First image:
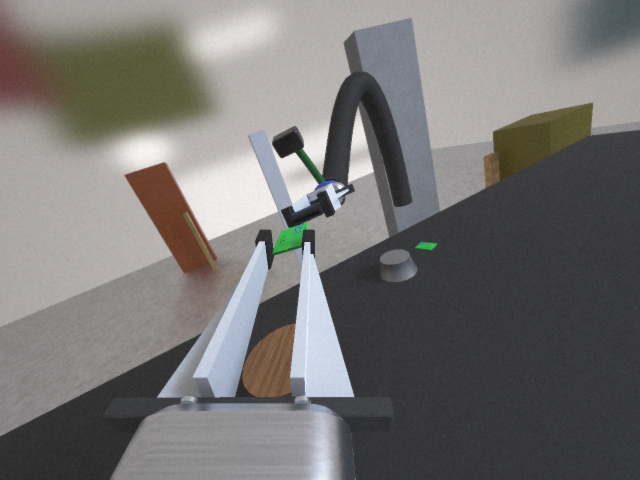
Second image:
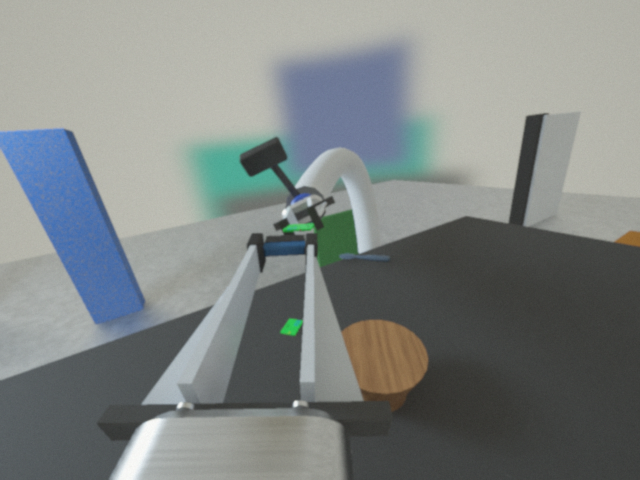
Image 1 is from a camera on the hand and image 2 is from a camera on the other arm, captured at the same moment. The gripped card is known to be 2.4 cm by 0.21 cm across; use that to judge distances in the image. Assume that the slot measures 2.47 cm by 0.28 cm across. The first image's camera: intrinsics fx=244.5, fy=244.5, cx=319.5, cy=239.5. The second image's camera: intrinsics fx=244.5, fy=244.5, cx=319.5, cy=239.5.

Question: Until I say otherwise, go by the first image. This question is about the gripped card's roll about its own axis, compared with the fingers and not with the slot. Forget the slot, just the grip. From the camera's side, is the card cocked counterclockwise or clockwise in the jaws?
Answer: counterclockwise

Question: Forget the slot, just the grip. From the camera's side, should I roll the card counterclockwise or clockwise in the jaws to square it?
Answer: clockwise

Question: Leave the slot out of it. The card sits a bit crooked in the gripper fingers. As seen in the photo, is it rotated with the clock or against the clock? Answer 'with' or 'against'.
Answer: against

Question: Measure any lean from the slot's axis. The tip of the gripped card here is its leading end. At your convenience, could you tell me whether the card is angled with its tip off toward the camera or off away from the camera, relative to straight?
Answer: Toward

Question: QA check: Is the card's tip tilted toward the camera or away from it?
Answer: The tip is tilted 14° toward the camera.

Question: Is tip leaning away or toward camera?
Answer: toward

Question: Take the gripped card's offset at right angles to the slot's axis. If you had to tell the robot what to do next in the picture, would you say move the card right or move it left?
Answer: I'd say move it right.

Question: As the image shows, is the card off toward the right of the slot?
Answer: No

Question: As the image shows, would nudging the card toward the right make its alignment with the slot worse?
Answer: No

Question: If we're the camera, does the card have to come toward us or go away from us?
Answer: toward us

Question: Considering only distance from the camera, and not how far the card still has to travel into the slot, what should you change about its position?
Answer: Move it closer to the camera

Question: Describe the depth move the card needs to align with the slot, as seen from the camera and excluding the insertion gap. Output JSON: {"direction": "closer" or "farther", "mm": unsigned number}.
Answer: {"direction": "closer", "mm": 5}
